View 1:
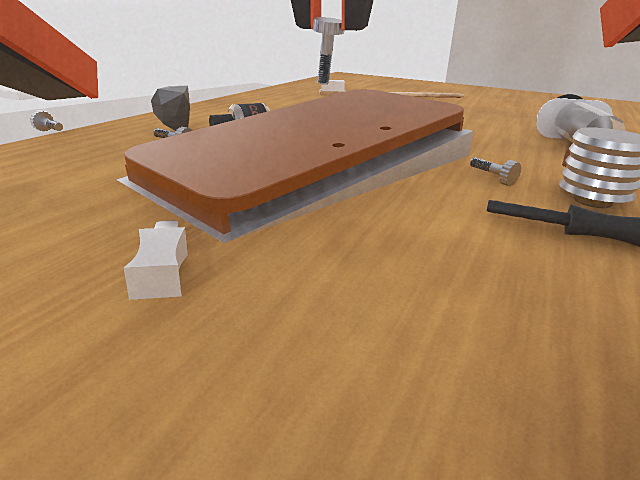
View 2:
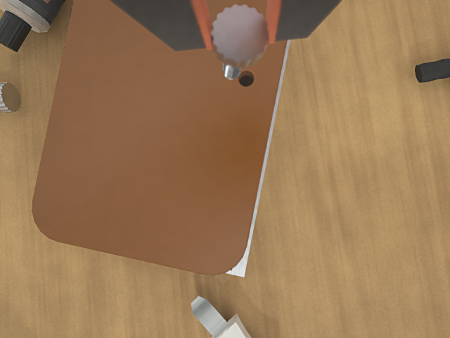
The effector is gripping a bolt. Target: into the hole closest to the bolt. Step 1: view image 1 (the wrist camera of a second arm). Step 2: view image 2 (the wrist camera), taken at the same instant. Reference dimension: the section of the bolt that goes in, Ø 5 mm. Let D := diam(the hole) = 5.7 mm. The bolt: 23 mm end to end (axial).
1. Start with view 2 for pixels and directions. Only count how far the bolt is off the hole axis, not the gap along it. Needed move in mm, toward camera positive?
-5.6 mm
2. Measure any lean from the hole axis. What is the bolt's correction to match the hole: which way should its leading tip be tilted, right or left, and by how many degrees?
Right, 8 degrees
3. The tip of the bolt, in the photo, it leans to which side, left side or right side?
left
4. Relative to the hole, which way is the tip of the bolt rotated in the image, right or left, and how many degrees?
Left, 8 degrees
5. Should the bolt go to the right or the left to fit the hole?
It should go to the right.
